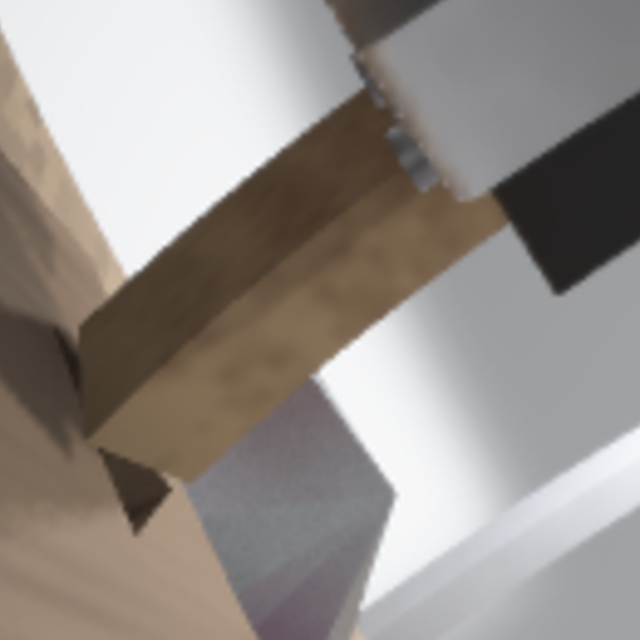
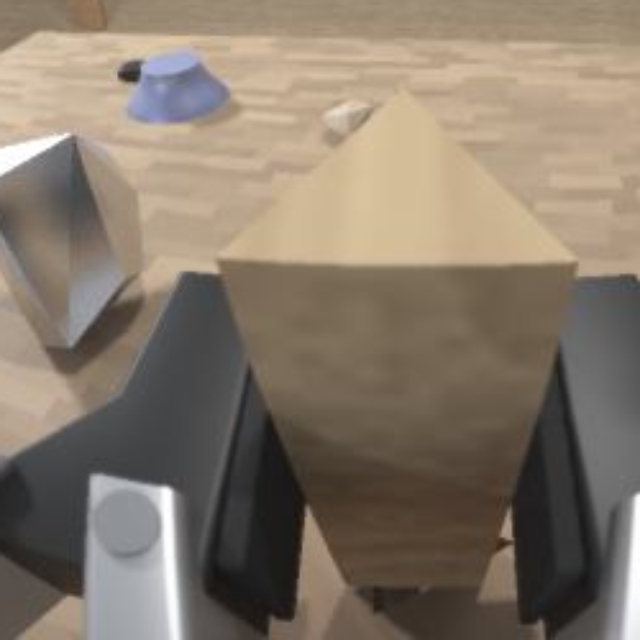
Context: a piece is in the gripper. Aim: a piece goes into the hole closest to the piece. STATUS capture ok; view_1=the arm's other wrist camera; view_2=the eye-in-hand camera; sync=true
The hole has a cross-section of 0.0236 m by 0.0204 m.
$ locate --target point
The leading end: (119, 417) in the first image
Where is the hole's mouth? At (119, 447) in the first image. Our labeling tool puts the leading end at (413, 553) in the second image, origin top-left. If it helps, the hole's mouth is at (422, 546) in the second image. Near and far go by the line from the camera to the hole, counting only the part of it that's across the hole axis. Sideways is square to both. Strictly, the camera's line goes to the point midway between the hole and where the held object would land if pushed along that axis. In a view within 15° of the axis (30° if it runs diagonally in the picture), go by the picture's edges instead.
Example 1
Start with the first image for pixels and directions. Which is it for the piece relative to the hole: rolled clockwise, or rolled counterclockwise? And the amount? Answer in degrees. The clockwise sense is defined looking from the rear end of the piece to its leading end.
Clockwise, 30 degrees
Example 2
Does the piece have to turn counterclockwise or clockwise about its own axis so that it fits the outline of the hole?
Counterclockwise
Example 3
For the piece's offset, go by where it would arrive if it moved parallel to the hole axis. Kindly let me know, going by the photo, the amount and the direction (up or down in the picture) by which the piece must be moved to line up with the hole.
Down, 2 mm
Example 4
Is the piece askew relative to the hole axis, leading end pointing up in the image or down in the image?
Down
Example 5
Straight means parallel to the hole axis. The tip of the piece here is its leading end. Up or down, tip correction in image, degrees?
Up 7°
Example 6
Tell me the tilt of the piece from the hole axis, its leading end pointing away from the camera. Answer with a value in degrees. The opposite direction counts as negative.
6
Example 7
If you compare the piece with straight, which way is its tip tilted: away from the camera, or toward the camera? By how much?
Away from the camera, 6 degrees
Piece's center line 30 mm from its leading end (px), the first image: (379, 193)
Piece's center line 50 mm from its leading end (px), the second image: (406, 402)
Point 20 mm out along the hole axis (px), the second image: (417, 484)
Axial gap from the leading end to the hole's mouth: 1 mm
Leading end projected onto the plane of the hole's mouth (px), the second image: (414, 557)
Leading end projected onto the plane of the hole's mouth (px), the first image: (107, 426)
